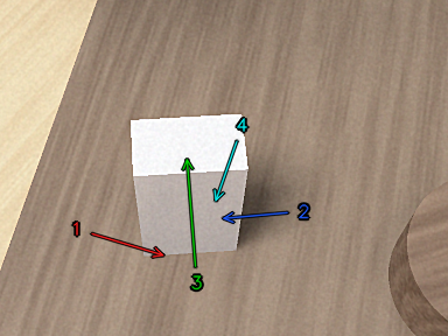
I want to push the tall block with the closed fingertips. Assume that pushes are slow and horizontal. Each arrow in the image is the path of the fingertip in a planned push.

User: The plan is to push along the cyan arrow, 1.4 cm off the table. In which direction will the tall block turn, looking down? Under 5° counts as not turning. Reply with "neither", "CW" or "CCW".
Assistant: CW
